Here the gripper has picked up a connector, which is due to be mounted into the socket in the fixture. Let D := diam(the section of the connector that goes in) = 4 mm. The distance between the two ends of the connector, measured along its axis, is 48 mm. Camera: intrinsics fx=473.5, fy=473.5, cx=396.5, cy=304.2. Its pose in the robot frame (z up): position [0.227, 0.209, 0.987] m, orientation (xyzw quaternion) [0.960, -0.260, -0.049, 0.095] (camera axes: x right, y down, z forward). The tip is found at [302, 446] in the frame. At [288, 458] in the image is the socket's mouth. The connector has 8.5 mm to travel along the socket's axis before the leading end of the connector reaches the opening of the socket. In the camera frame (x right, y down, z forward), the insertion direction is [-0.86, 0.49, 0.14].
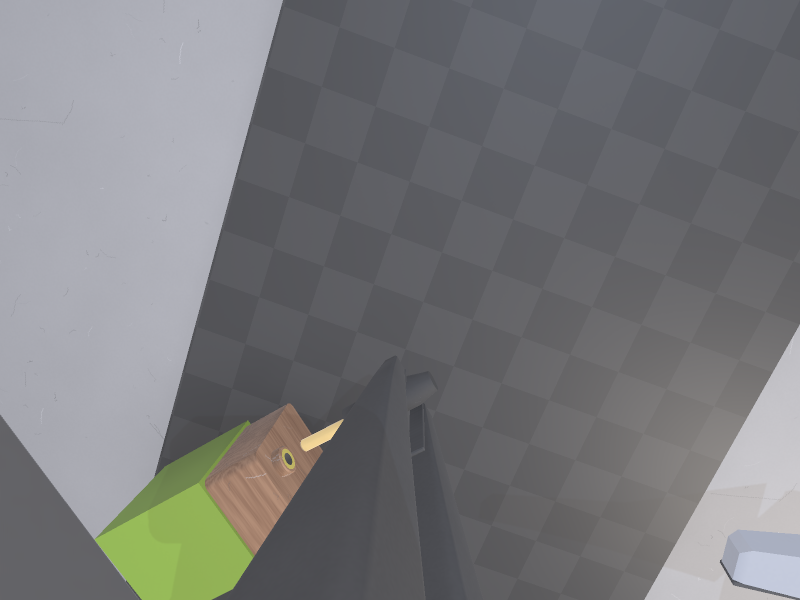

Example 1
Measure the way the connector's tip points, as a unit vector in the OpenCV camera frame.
[-0.87, 0.47, 0.14]
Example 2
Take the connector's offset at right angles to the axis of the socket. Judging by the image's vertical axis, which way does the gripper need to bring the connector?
Down
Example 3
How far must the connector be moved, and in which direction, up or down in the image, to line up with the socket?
1.4 mm down
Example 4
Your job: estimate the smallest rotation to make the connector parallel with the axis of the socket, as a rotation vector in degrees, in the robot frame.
[0, 0, 1]
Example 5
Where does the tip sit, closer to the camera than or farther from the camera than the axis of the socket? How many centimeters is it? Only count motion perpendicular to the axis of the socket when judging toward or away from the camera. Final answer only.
0.40 cm closer
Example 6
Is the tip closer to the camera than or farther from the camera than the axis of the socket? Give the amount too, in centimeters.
0.40 cm closer
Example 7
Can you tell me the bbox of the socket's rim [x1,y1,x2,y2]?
[284, 452, 292, 465]
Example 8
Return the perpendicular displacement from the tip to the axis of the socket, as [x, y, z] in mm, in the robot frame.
[0.0, -2.6, -3.3]
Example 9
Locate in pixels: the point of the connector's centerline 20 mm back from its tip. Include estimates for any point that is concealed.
[355, 419]
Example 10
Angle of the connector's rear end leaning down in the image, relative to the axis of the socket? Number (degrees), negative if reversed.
1
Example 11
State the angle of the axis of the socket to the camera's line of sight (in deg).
62
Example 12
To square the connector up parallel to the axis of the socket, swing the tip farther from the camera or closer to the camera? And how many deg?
0°
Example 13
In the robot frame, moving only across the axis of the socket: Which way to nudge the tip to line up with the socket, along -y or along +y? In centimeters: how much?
0.26 cm -y
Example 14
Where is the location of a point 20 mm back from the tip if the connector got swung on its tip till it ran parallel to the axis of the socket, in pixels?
[354, 418]
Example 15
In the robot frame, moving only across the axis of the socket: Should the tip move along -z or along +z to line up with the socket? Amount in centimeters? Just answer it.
0.33 cm -z
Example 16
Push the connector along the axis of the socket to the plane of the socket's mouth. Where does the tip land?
[281, 457]
